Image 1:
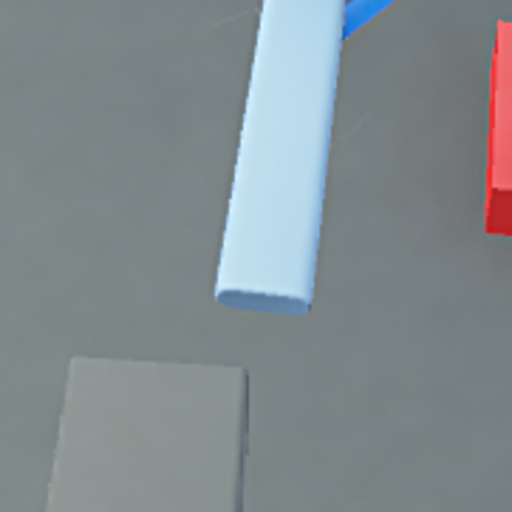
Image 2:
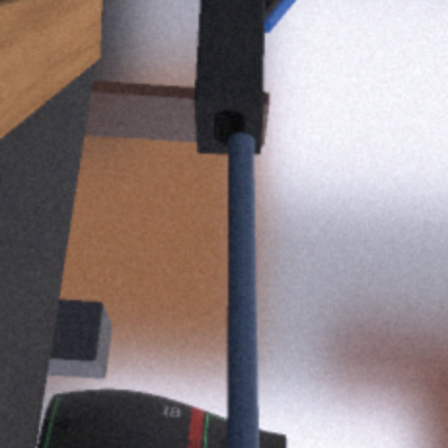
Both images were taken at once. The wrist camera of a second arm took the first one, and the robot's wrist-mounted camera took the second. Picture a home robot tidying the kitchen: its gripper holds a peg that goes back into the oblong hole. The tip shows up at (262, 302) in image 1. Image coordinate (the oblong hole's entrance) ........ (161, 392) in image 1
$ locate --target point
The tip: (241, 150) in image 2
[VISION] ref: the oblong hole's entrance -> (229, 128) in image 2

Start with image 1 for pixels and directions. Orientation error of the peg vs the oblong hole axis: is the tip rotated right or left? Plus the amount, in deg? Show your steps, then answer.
Tip at (262, 302)
30 mm back along its center line: (301, 25)
If it were straight, that would be at (278, 30)
The difference has a component of 21.7 px right
At about 10.97 px/mm, that's 21.7 / 10.97 = 2.0 mm
Its rear end leans asin(2.0 / 30) = 4° that way, so its tip points left
So: left, 4°
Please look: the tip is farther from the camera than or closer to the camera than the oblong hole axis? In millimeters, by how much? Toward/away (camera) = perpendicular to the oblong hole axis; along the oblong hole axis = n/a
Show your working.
Image 1: tip at (262, 302), oblong hole at (161, 392)
Image 2: tip at (241, 150), oblong hole at (229, 128)
Let g be the gap along the axis, d the offset away from image 1's camera, and s the offset to the right in image 1
s ≈ 7.1 mm
In image 1 it looks 7.7 mm out along the axis: 0.87 g - 0.49 d + 0.02 s = 7.7
In image 2 it looks 1.5 mm across the axis (right is positive): -1.0 d - 0.09 s = 1.5
Solving: g = 7.5 mm, d = -2.1 mm
So: closer, 2.1 mm
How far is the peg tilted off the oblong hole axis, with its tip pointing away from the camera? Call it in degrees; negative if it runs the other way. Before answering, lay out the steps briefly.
Tip at (262, 302)
30 mm back along its center line: (301, 25)
If it were straight, that would be at (278, 30)
The difference has a component of 6.9 px closer to the camera
At about 7.95 px/mm, that's 6.9 / 7.95 = 0.9 mm
Its rear end leans asin(0.9 / 30) = 2° that way, so its tip points farther from the camera
So: +2
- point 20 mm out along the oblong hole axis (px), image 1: (185, 186)
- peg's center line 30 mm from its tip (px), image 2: (242, 405)
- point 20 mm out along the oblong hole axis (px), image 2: (224, 274)
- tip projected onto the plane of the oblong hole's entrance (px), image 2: (242, 97)
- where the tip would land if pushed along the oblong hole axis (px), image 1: (257, 387)
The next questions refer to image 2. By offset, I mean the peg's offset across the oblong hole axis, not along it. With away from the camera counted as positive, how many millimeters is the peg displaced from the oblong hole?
-7.2 mm
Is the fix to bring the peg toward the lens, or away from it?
Away from the lens, 7.2 mm.
